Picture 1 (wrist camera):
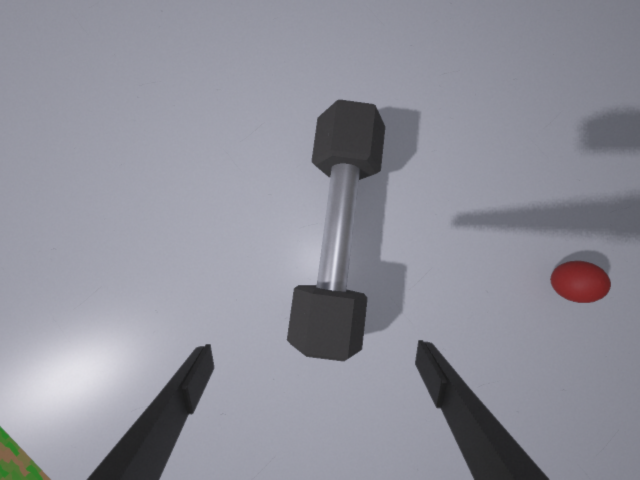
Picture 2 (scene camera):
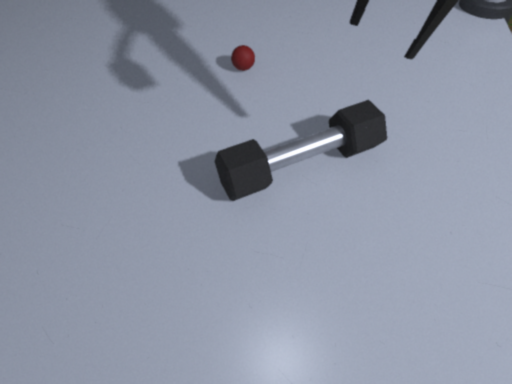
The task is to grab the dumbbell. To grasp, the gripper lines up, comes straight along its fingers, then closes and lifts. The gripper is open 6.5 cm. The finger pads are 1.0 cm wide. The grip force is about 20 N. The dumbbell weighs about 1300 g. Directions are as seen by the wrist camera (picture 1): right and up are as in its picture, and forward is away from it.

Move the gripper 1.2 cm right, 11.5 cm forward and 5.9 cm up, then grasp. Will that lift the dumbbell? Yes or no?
No

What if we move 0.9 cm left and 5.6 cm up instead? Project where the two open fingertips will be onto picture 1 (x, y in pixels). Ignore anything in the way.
[184, 178] and [387, 177]

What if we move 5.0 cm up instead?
[213, 199] and [416, 198]

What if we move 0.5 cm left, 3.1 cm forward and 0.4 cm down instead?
[231, 332] and [378, 329]

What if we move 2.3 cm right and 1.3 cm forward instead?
[290, 339] and [465, 336]
